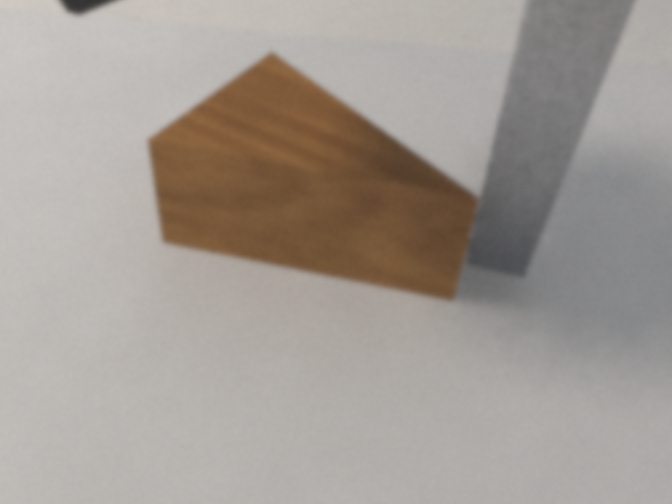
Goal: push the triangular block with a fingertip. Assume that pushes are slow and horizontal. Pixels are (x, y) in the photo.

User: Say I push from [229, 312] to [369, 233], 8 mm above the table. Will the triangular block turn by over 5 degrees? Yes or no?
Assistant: Yes

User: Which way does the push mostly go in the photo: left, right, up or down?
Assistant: right
